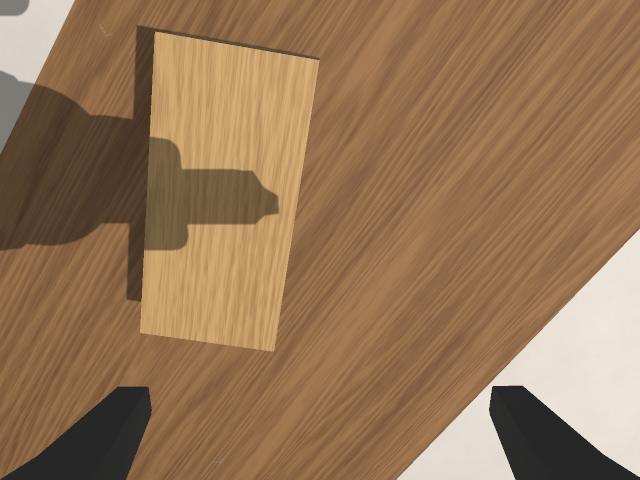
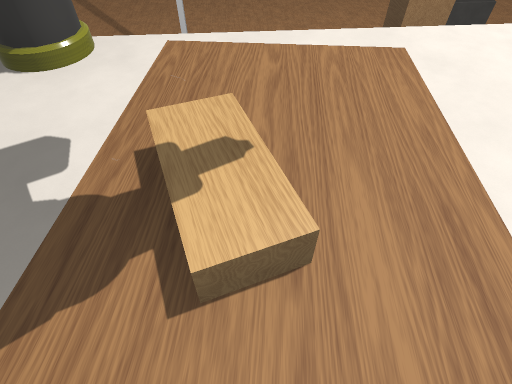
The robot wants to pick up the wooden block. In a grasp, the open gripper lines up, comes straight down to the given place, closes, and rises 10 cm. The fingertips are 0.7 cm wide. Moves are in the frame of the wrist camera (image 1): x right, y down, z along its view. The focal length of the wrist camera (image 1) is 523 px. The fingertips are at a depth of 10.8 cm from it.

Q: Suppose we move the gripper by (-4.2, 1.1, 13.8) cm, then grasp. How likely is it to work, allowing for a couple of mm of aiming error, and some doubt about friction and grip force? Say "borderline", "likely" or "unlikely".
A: unlikely

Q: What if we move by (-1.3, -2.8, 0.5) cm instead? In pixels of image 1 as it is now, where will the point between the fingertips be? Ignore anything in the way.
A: (257, 260)

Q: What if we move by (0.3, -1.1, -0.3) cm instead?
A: (334, 349)
